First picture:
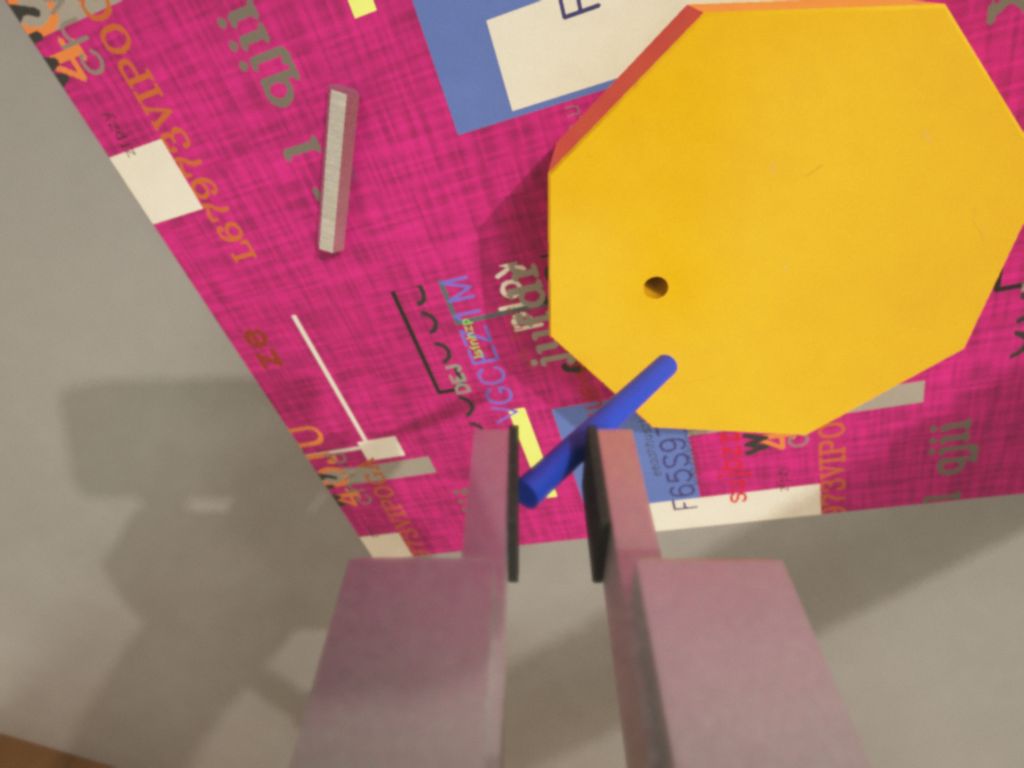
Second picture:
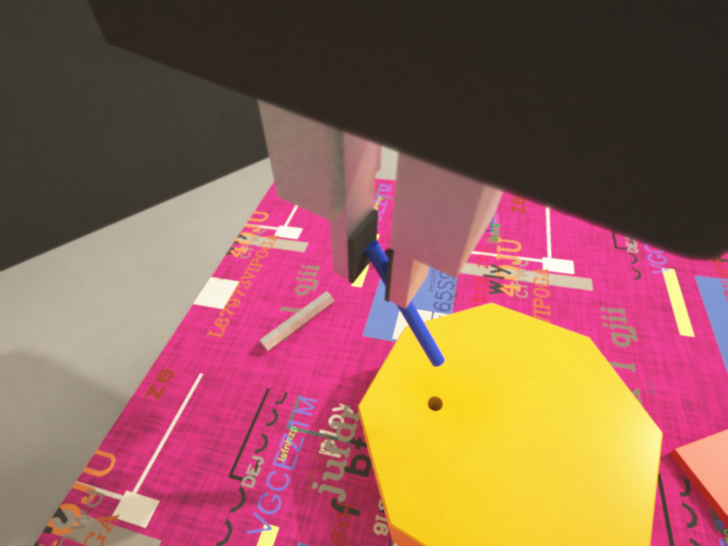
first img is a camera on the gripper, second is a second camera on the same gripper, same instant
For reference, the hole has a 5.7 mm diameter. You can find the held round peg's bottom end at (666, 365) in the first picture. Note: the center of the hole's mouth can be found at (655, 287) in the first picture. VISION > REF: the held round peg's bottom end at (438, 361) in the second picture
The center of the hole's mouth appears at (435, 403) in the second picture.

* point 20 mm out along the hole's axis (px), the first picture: (662, 332)
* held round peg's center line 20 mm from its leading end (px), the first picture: (612, 414)
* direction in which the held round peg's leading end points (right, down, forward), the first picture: [0.61, -0.42, 0.67]
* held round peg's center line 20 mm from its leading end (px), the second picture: (410, 313)
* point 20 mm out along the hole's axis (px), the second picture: (437, 377)
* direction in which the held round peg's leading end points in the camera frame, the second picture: [0.47, 0.78, 0.40]
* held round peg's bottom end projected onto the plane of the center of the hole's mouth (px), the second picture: (434, 405)
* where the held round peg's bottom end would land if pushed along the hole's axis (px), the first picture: (655, 290)
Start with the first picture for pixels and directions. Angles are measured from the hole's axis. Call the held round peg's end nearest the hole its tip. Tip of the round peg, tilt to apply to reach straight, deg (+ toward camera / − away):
12°
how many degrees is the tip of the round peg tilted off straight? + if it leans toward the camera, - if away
-12°
